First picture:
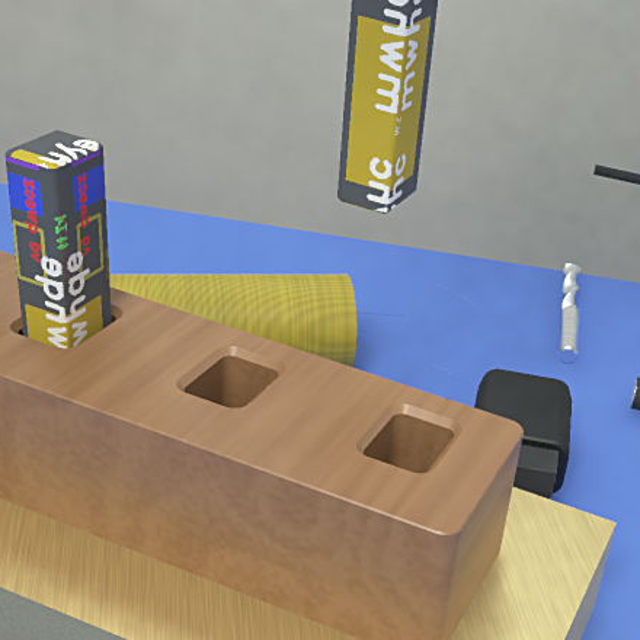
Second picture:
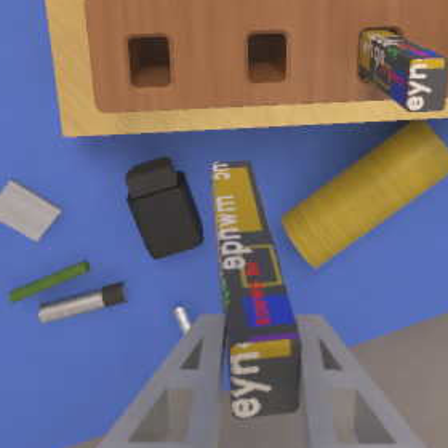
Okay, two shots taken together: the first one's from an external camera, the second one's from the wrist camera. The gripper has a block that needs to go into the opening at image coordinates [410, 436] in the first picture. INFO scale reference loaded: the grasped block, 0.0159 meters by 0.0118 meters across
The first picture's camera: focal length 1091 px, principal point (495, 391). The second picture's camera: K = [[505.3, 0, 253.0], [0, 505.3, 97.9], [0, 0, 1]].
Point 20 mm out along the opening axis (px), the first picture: (421, 352)
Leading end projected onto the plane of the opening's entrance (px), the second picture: (224, 140)
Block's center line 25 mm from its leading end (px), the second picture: (240, 230)
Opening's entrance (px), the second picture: (149, 63)
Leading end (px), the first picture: (377, 196)
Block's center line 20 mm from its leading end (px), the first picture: (386, 103)
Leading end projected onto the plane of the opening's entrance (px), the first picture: (363, 337)
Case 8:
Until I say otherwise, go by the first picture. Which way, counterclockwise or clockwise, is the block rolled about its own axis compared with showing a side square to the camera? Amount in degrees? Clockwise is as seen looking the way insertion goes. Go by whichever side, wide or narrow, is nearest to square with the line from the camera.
23.3 degrees clockwise
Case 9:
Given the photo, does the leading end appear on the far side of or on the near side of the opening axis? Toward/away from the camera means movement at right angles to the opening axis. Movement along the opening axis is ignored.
Far side
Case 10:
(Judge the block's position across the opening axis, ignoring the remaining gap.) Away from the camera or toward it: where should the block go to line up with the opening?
Toward it
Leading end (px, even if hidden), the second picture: (232, 184)
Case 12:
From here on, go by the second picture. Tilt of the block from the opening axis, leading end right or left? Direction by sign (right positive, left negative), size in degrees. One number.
0.0
